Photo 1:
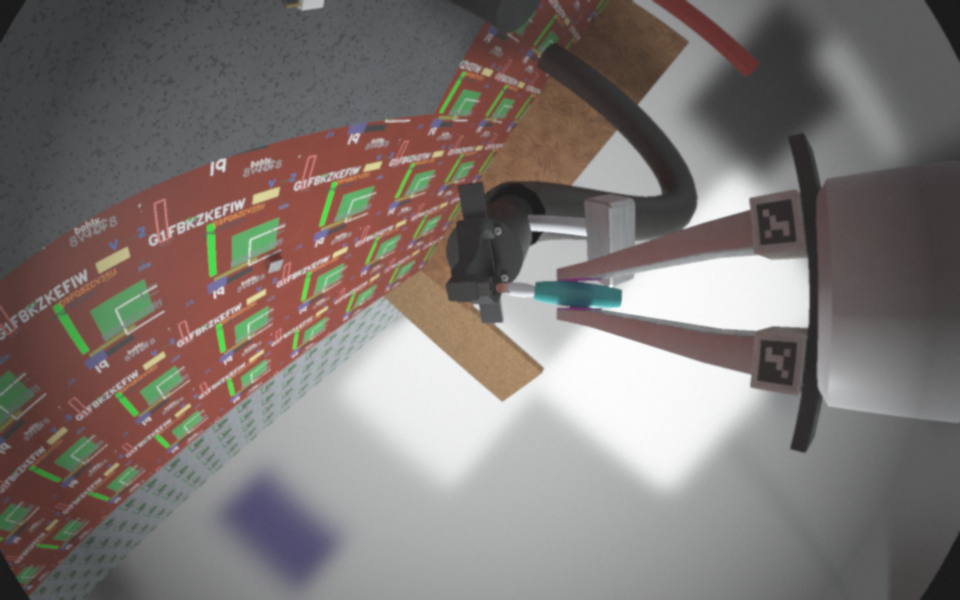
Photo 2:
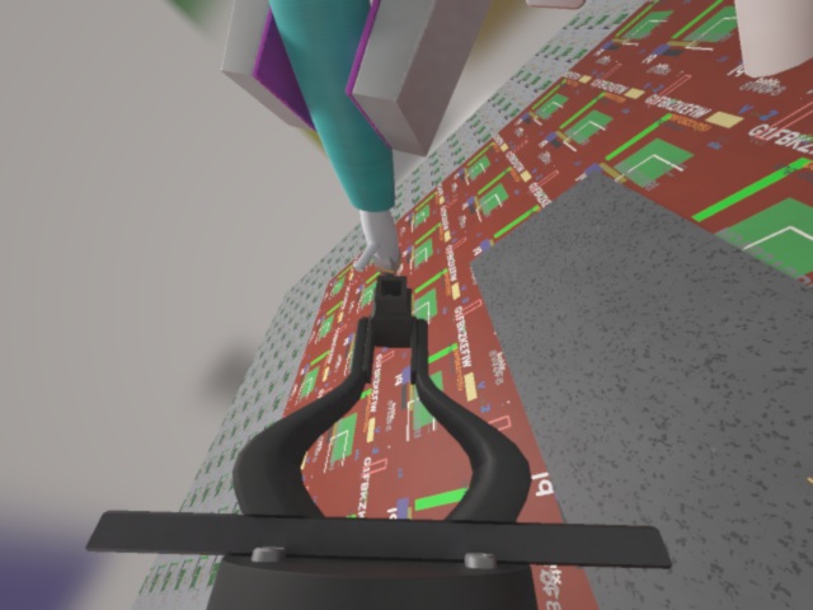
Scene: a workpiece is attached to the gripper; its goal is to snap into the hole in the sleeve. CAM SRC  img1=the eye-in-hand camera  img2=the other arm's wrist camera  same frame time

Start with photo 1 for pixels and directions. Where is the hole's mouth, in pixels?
[490, 286]
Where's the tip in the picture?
[496, 287]
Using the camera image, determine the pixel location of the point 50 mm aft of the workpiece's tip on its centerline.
[591, 295]
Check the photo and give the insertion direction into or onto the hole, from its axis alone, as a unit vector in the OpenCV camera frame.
[-0.96, 0.04, 0.28]
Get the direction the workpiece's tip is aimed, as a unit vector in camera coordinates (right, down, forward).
[-0.97, -0.09, 0.22]
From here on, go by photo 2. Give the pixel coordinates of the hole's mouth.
[391, 287]
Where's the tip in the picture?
[391, 272]
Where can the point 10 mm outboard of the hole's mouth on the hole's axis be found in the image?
[389, 259]
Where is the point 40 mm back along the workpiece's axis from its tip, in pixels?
[340, 82]
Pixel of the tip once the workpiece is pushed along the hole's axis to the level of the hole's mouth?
[391, 281]
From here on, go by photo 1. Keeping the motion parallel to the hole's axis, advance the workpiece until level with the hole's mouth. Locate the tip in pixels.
[490, 287]
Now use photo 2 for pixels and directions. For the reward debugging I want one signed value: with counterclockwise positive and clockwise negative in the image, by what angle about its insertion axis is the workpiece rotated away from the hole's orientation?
-23°
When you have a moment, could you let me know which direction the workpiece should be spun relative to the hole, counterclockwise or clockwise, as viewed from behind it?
Counterclockwise
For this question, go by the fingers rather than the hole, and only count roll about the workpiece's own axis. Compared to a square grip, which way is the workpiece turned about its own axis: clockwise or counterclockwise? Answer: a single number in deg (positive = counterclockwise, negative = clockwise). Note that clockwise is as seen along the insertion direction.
3
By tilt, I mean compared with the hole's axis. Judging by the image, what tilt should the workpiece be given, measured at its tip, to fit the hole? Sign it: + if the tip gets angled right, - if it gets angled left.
-8°
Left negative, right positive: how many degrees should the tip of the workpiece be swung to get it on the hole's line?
-8°
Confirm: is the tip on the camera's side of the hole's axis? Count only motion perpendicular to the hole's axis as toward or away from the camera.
No
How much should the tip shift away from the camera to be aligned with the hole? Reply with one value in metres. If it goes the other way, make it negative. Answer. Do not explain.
-0.0020
